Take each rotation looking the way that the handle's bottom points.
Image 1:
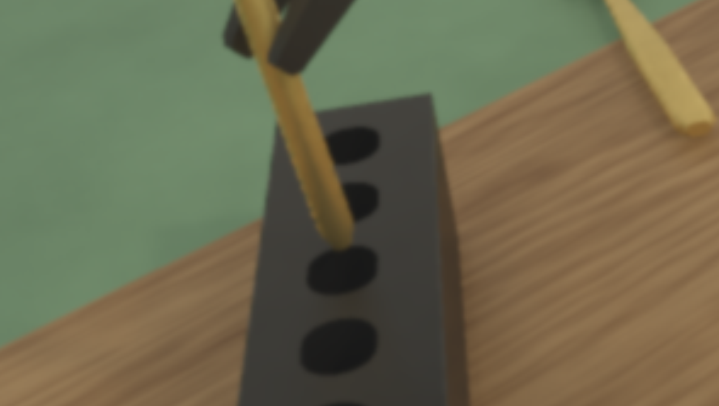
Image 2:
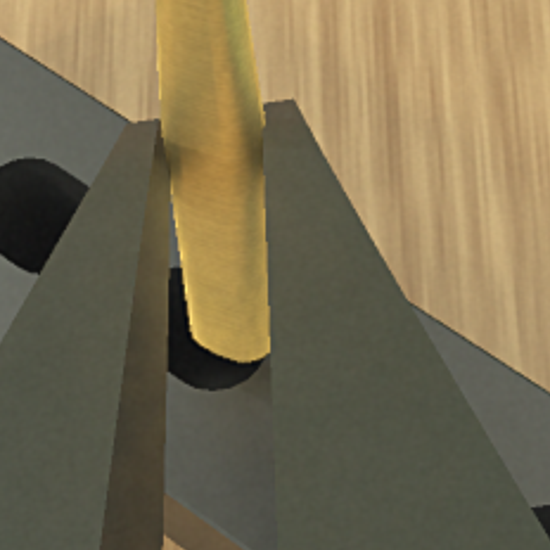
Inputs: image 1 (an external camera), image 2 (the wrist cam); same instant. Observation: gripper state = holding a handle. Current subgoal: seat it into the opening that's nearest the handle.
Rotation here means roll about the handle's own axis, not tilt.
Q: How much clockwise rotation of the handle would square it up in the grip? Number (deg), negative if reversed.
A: -26
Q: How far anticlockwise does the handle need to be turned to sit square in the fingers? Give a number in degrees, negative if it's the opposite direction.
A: 26
